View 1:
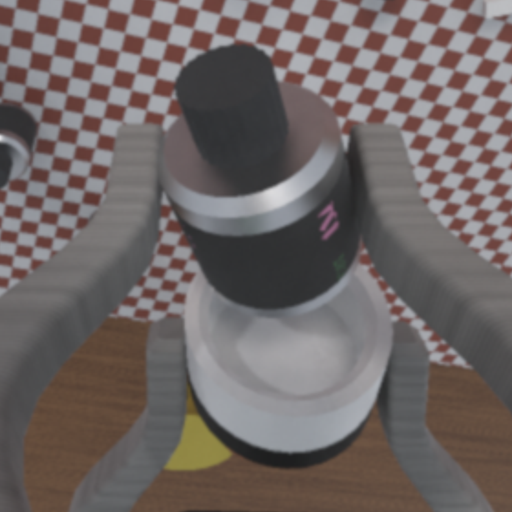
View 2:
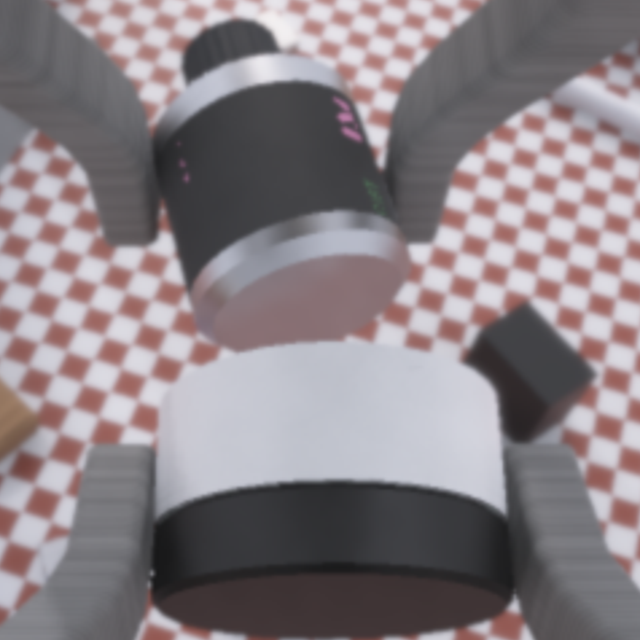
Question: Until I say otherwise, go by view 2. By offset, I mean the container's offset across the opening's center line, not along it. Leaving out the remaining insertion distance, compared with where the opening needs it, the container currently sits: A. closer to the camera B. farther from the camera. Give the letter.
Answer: B
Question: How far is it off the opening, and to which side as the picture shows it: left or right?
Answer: 2 mm to the left
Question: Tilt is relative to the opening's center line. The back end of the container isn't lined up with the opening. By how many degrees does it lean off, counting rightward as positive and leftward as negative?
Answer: -14.7°
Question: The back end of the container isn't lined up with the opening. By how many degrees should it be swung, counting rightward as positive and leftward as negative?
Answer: +14.7°
